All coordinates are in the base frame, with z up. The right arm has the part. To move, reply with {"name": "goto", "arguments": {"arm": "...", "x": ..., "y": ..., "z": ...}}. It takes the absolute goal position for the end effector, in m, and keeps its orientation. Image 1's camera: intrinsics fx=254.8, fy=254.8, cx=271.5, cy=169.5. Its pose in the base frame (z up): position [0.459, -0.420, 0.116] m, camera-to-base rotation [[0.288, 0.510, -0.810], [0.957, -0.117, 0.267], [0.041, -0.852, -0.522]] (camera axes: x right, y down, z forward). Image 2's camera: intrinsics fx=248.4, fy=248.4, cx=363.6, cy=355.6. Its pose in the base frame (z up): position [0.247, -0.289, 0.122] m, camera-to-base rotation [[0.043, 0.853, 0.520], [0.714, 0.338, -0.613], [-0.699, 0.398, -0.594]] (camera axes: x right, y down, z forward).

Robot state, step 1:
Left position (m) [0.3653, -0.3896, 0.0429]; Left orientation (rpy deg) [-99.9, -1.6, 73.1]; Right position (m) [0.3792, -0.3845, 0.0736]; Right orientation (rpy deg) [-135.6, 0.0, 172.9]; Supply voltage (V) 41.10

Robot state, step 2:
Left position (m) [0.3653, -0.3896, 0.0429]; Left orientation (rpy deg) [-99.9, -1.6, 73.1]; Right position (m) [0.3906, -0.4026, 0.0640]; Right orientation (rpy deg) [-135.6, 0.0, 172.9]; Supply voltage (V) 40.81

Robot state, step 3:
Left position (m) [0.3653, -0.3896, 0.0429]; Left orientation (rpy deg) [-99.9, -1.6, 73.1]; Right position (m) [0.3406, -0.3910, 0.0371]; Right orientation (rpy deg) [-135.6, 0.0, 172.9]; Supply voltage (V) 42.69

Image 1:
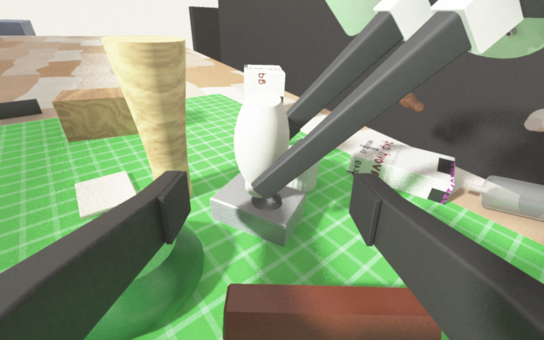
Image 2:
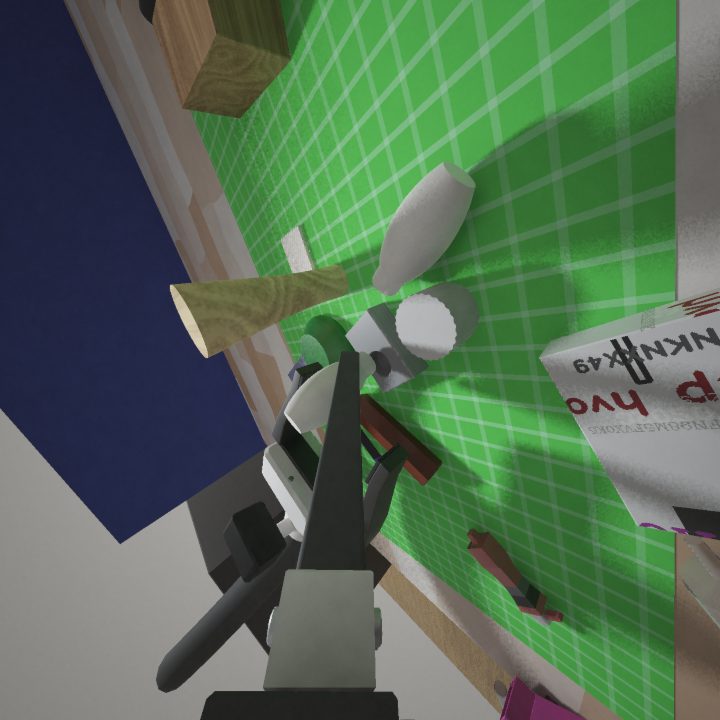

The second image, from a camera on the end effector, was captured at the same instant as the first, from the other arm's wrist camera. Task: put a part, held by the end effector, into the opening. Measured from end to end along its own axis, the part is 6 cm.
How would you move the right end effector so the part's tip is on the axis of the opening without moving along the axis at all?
{"name": "goto", "arguments": {"arm": "right", "x": 0.3447, "y": -0.3867, "z": 0.0371}}
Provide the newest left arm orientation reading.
[-99.9, -1.6, 73.1]
